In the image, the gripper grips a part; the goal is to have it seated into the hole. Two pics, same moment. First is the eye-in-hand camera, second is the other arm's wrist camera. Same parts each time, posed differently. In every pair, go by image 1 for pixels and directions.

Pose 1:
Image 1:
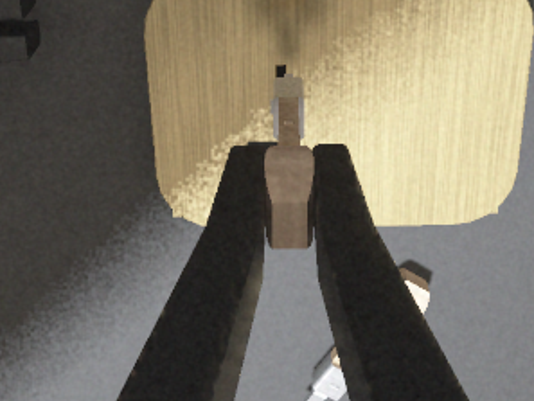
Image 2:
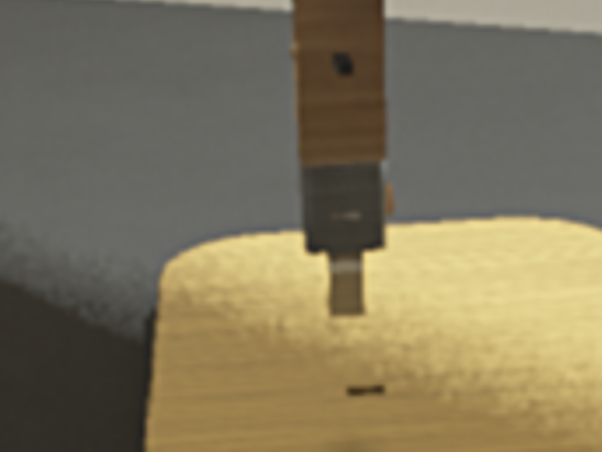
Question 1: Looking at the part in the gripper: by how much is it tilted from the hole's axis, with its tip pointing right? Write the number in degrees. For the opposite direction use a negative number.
0
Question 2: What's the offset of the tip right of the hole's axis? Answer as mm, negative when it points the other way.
+2.1
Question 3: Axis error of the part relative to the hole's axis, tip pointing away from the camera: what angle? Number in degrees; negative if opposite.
0
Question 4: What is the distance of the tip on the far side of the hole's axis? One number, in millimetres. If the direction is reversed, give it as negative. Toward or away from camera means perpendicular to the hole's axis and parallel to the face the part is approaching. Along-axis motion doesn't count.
-2.3
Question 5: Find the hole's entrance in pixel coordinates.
[280, 74]
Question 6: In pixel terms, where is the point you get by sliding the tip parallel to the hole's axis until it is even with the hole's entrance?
[288, 66]
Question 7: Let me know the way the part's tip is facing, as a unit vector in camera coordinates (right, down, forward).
[-0.02, -0.32, 0.95]

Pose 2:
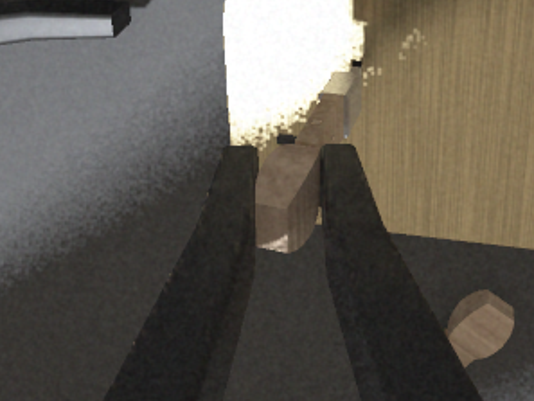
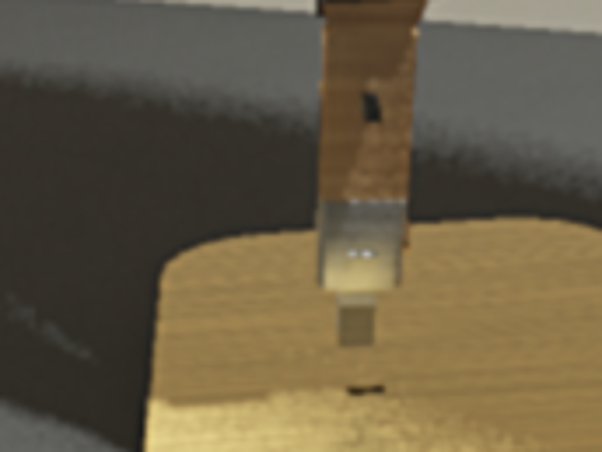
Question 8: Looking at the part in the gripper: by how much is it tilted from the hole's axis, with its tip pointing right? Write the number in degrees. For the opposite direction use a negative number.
+4
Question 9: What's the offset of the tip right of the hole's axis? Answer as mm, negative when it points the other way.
+0.6
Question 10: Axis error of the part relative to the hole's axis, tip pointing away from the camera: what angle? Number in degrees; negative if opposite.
-5
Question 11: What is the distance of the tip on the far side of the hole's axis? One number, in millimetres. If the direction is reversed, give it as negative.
-1.5
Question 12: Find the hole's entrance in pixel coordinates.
[356, 69]
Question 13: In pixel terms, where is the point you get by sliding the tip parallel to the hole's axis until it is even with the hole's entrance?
[360, 65]
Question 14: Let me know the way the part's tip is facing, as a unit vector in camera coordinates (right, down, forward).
[0.31, -0.37, 0.88]

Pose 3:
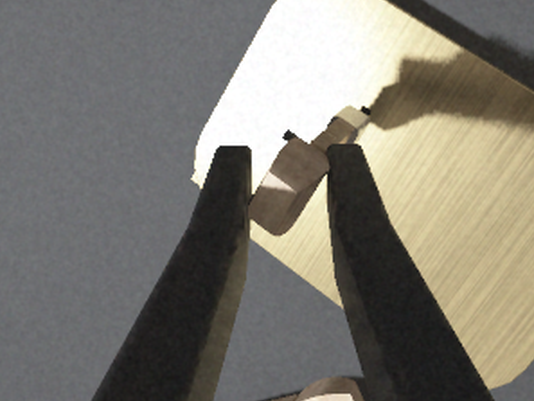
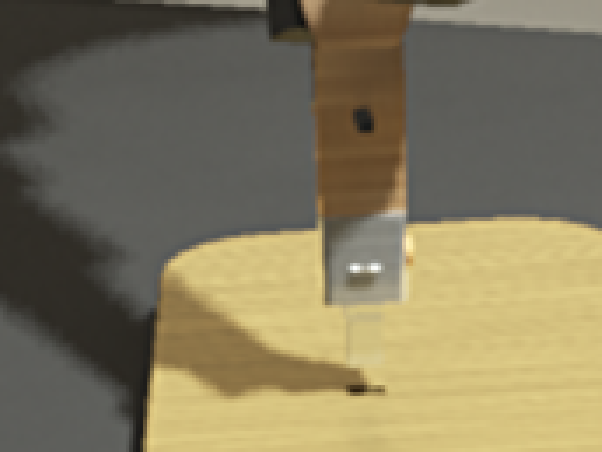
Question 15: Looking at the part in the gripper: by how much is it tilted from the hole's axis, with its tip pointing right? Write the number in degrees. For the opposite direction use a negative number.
0
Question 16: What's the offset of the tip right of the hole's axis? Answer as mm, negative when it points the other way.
-0.1
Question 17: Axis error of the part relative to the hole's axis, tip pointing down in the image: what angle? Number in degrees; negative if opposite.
0
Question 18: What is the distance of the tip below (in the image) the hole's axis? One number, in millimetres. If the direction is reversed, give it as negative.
-0.1
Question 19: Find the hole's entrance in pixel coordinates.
[362, 116]
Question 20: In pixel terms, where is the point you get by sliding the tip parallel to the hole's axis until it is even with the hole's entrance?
[362, 116]
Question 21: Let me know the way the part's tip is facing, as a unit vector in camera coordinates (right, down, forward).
[0.33, -0.10, 0.94]
